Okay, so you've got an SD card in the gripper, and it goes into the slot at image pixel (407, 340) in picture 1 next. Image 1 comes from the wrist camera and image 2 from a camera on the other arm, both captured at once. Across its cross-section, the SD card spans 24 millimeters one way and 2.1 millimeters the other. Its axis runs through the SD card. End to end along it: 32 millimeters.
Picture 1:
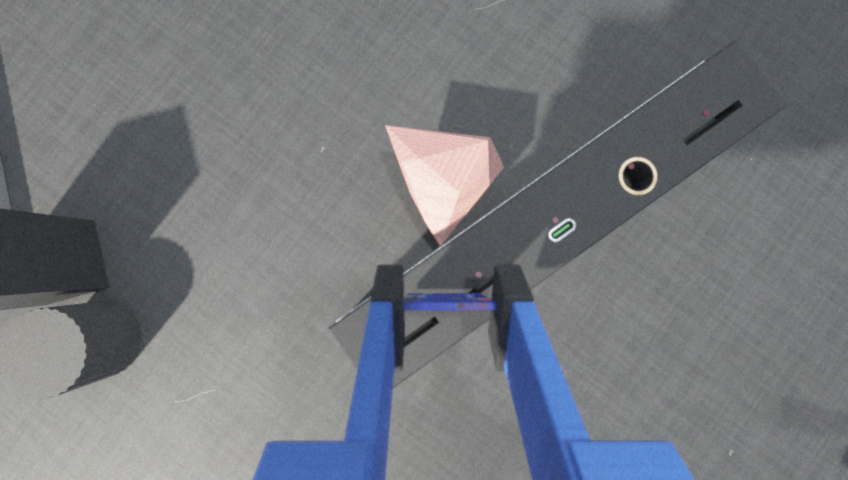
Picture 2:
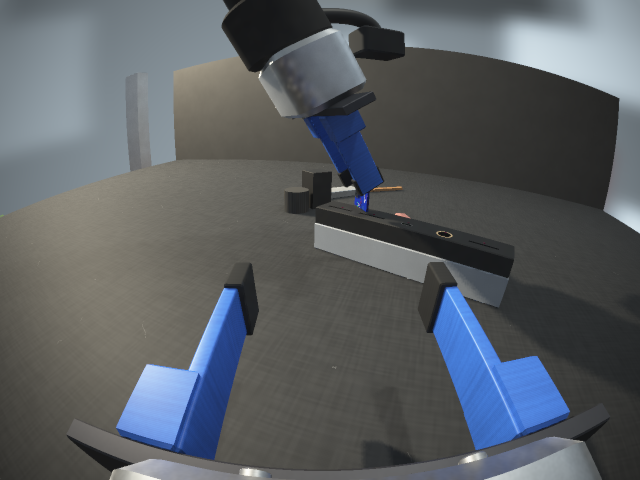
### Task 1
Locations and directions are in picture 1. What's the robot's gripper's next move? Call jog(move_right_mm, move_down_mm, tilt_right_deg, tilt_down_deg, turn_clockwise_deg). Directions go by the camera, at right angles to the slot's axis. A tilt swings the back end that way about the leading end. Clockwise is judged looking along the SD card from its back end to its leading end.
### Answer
jog(-12.2, 15.2, 0, 0, -35)
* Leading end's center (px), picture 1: (444, 296)
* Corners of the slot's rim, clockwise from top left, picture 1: (375, 358), (435, 315), (439, 322), (380, 364)
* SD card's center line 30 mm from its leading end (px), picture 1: (449, 305)
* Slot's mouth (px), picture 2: (340, 208)
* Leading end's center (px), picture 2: (361, 208)
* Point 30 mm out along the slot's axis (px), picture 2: (341, 176)
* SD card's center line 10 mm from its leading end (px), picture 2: (361, 197)
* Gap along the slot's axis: 3.0 mm
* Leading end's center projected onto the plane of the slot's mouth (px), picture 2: (360, 211)
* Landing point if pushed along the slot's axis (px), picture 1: (443, 295)
